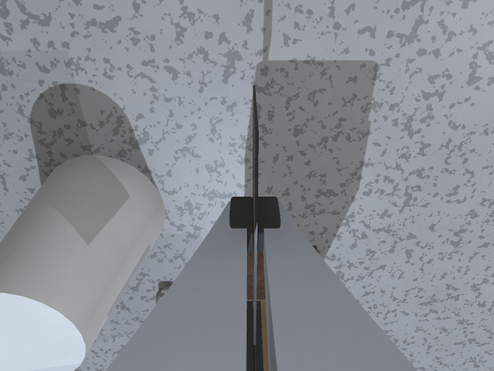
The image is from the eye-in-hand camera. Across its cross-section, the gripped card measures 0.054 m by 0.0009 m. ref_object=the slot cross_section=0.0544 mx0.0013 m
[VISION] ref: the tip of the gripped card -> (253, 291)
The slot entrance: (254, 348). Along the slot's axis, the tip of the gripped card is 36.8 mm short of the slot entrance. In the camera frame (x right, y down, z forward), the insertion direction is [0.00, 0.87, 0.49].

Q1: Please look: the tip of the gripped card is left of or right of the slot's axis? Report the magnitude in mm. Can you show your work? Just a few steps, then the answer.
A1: Tip at (253, 291), slot at (254, 348)
Gap along the axis ≈ 36.8 mm
Pushed straight in, it lands at (253, 344)
Its miss has a component of 1.4 px left
Scale that way ≈ 1.98 px/mm
Offset = 1.4 / 1.98 = 0.7 mm
So: left, 0.7 mm

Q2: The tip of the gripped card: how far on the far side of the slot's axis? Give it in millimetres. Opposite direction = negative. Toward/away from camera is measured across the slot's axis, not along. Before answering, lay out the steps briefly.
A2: Tip at (253, 291), slot at (254, 348)
Gap along the axis ≈ 36.8 mm
Pushed straight in, it lands at (253, 344)
Its miss has a component of 4.0 px away from the camera
Scale that way ≈ 1.79 px/mm
Offset = 4.0 / 1.79 = 2.2 mm
So: 2.2

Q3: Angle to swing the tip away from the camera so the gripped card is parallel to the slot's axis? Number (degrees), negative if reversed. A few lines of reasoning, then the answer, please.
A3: If it were straight, the gripped card would be seen about 44° from end-on
It's seen about 43° from end-on
Its back end leans 44 - 43 = 1° toward the camera, so its tip points away from the camera
So: -1
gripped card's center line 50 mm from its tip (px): (254, 197)
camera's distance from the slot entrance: 18.8 cm
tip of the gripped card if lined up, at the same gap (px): (255, 295)
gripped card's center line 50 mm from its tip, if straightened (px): (254, 197)
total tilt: 0°
